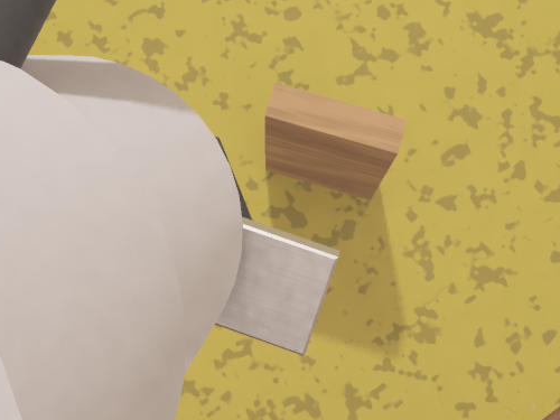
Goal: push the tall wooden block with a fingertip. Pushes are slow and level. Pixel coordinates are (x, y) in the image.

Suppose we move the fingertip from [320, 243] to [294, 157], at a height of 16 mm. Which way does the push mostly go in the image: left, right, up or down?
up

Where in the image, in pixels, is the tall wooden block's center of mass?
[327, 147]

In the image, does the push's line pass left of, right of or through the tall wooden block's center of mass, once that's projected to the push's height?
Left of it

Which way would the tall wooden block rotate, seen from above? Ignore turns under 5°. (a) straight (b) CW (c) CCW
b
